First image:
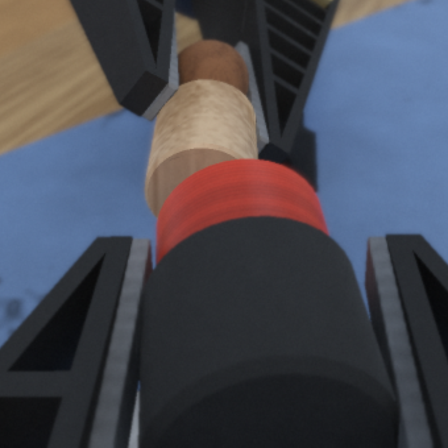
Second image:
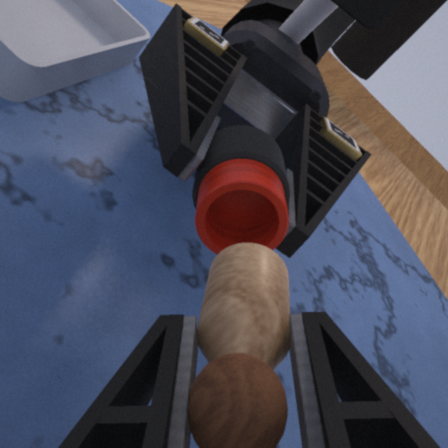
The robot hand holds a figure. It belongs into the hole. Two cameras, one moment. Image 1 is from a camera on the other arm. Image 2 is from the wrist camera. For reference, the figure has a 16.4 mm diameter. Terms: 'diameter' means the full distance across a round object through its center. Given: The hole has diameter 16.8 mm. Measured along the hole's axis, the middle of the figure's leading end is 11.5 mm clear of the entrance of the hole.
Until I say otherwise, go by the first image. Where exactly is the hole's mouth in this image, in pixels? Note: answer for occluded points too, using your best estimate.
[240, 226]
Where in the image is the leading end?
[201, 193]
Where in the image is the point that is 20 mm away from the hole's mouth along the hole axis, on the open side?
[226, 134]
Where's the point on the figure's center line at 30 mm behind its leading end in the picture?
[208, 85]
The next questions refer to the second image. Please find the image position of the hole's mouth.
[241, 222]
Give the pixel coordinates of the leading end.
[248, 275]
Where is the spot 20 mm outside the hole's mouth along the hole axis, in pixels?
[243, 280]
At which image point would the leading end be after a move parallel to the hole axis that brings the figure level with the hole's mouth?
[247, 243]
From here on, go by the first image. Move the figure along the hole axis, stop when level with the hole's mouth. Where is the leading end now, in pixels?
[206, 251]
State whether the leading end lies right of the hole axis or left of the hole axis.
left
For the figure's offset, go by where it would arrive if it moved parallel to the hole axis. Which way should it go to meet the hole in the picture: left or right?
Right
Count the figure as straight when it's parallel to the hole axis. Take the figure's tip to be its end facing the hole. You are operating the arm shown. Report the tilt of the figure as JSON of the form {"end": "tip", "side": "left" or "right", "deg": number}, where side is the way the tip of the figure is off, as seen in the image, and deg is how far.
{"end": "tip", "side": "left", "deg": 5}
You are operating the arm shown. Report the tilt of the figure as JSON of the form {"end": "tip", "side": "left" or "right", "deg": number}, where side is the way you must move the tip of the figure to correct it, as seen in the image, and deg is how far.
{"end": "tip", "side": "right", "deg": 5}
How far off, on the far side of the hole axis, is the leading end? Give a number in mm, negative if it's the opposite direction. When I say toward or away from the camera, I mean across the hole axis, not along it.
+3
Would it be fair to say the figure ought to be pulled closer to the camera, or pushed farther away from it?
pulled
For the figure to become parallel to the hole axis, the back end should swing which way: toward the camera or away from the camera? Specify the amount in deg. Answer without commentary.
toward, 1 deg
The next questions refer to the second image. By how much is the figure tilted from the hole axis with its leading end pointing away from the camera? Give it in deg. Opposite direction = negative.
+3
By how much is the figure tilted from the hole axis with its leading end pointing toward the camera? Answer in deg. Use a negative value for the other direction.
-3
